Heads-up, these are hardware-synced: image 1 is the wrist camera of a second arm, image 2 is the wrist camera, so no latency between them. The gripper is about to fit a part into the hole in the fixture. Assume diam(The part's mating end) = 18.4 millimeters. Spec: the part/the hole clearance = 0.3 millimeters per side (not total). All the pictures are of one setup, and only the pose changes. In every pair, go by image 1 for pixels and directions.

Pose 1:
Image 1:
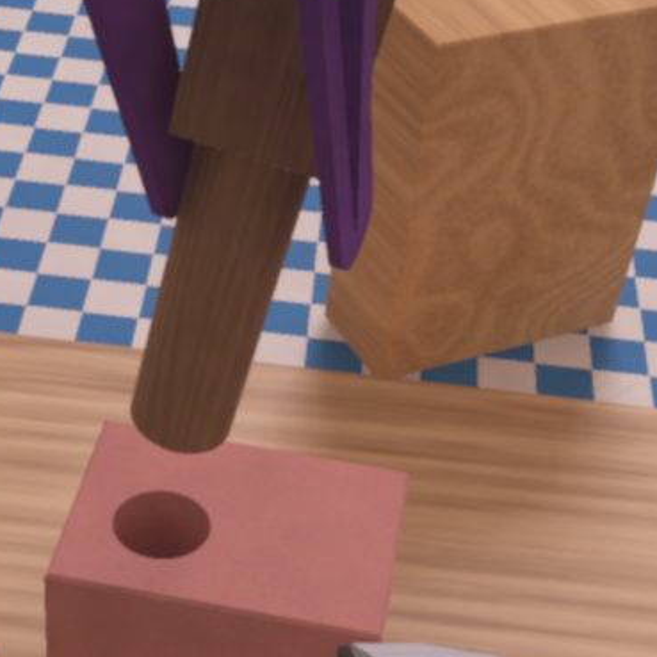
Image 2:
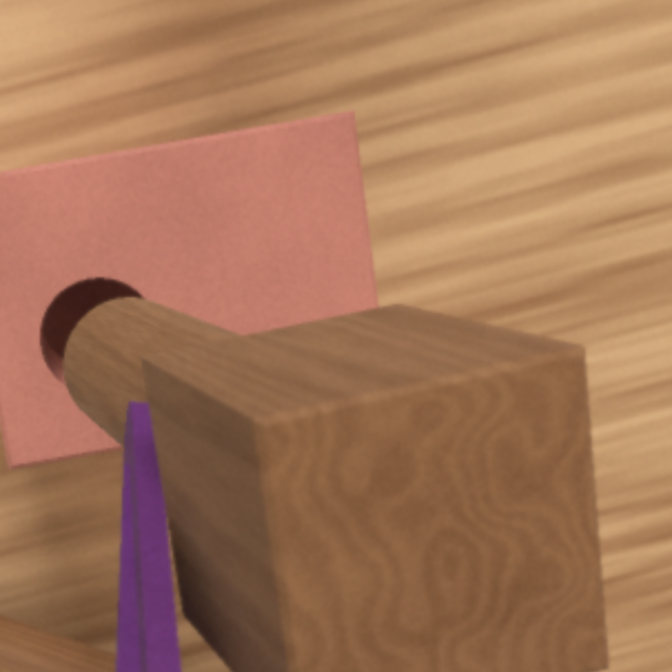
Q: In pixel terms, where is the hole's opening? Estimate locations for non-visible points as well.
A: (161, 524)
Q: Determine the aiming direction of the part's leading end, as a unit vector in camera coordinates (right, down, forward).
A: [-0.21, 0.62, 0.75]

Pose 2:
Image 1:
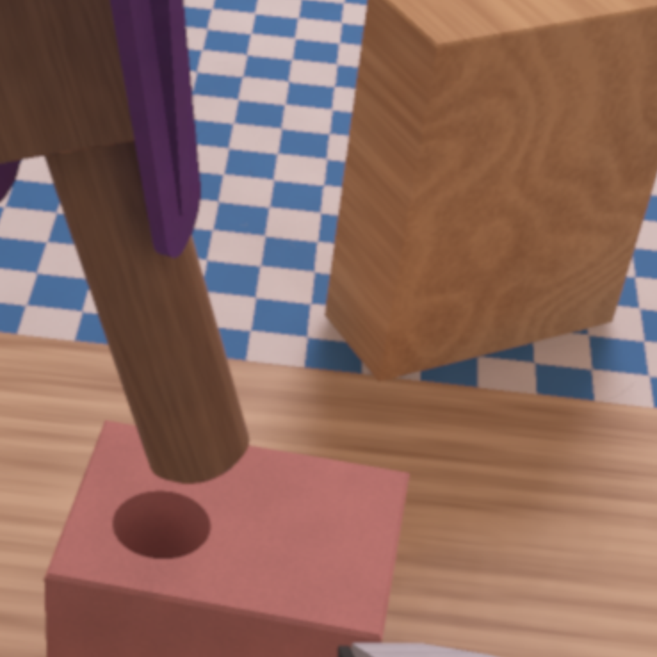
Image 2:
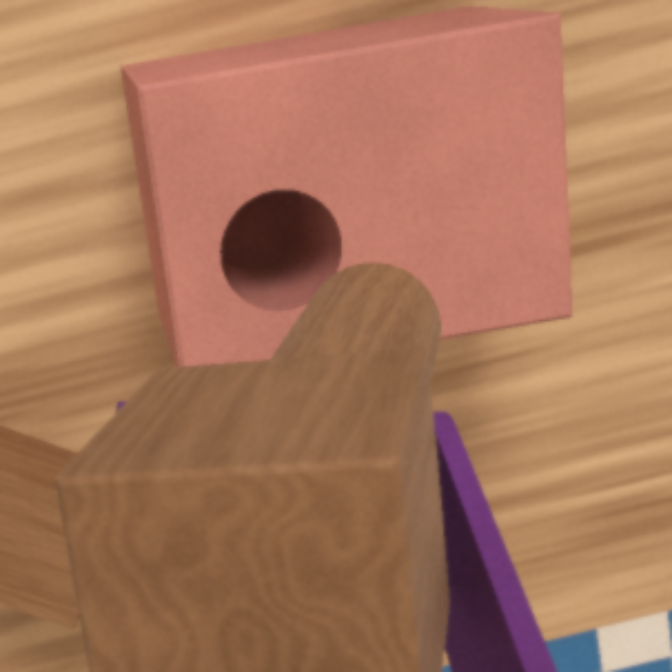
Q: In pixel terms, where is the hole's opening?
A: (161, 524)
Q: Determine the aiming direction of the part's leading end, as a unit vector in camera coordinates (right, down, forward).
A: [0.25, 0.75, 0.61]

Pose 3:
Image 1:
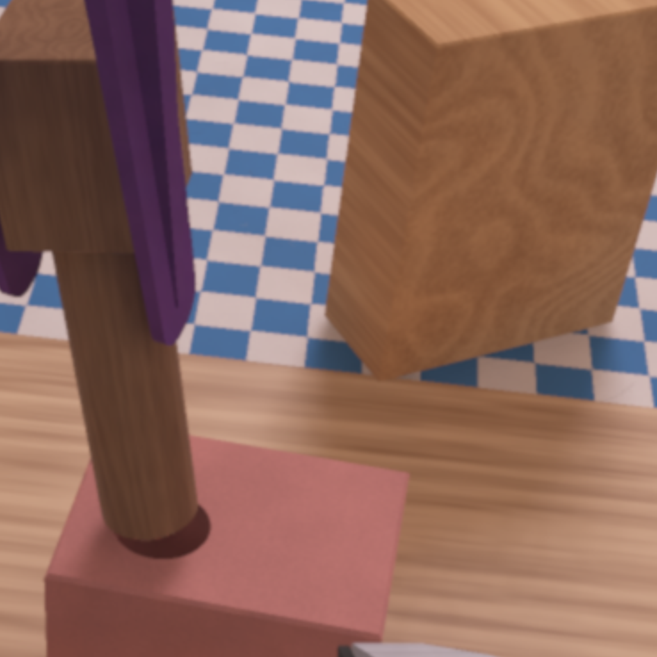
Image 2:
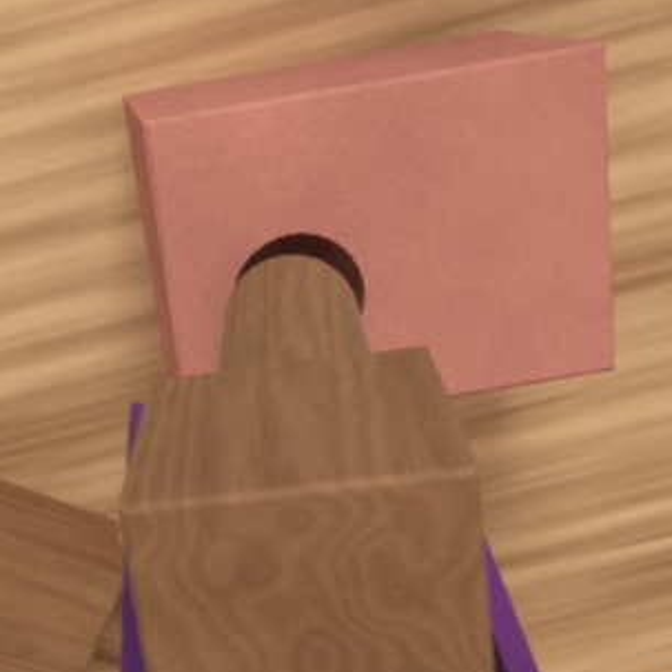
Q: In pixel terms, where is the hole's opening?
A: (161, 524)
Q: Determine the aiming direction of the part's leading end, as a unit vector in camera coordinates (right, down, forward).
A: [0.10, 0.72, 0.69]

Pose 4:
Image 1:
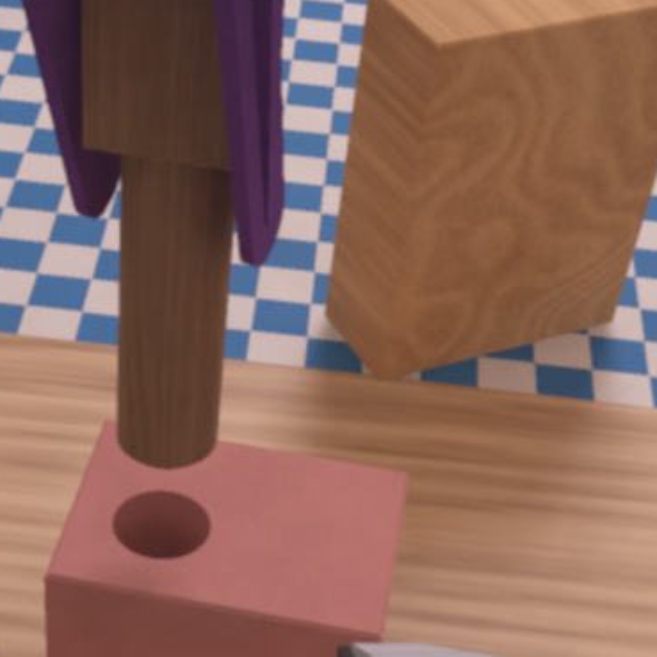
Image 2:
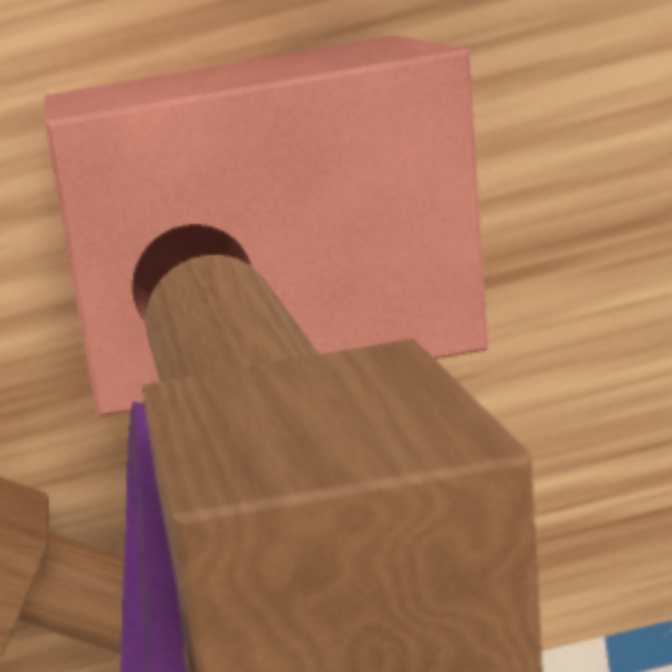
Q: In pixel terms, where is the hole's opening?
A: (161, 524)
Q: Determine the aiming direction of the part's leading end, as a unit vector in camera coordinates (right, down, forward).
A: [-0.06, 0.69, 0.72]

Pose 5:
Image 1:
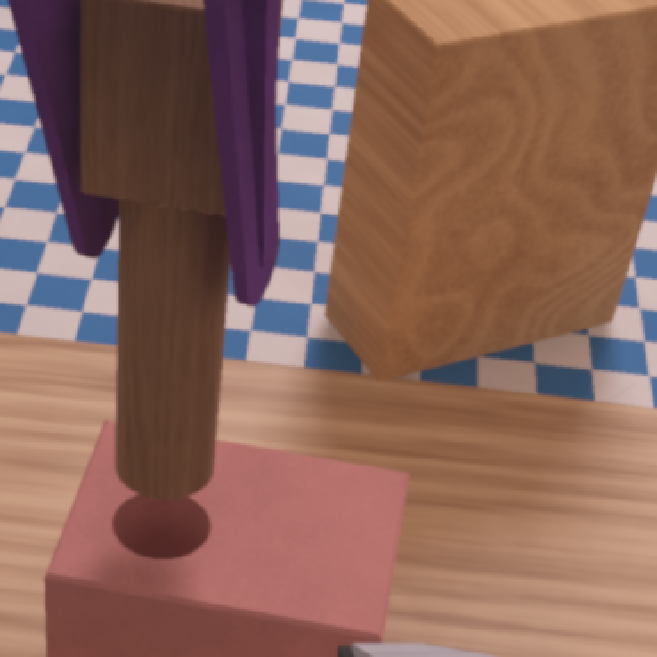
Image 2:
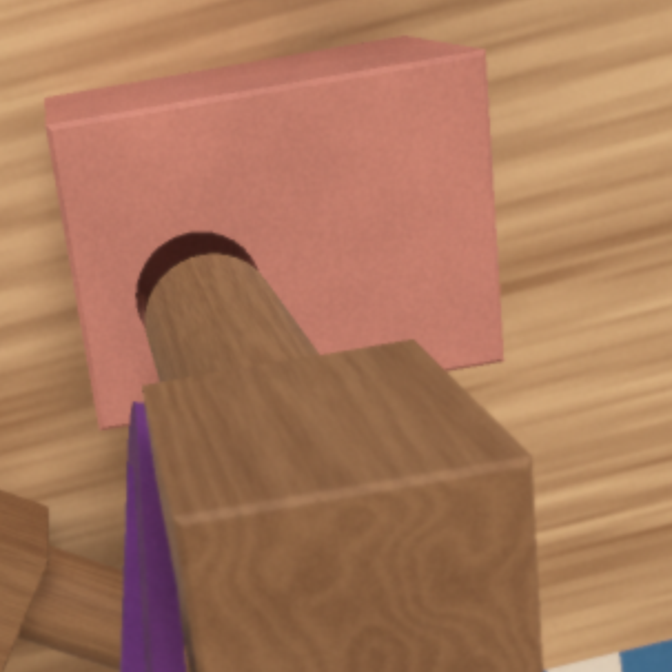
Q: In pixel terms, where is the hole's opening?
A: (161, 524)
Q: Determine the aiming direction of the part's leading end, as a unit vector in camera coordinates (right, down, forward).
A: [-0.06, 0.68, 0.73]

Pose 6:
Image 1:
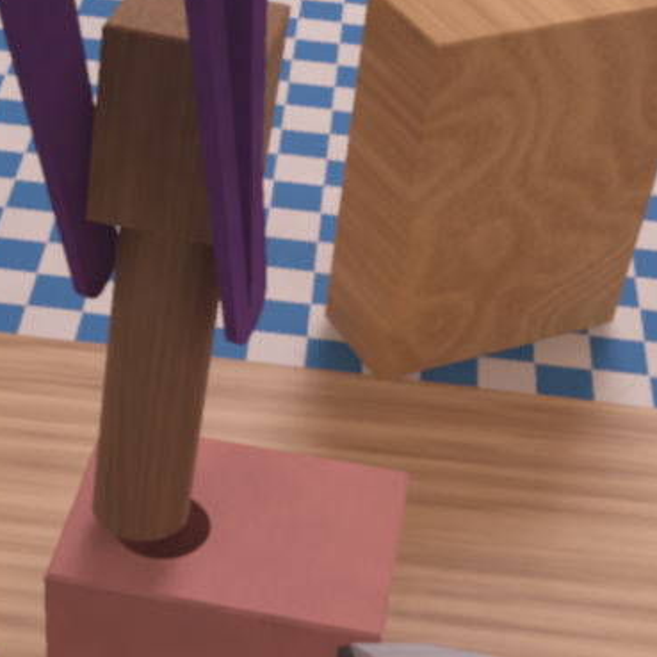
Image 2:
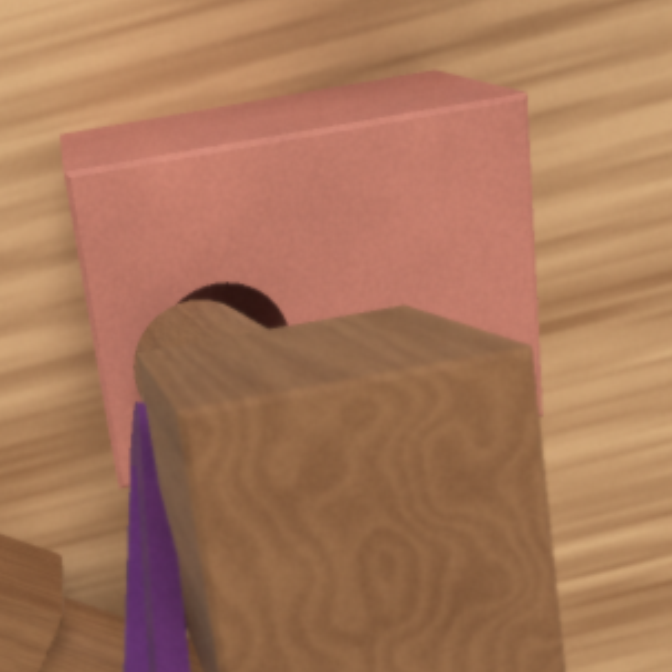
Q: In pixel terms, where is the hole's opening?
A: (161, 524)
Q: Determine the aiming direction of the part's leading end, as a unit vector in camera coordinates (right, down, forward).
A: [-0.13, 0.77, 0.63]
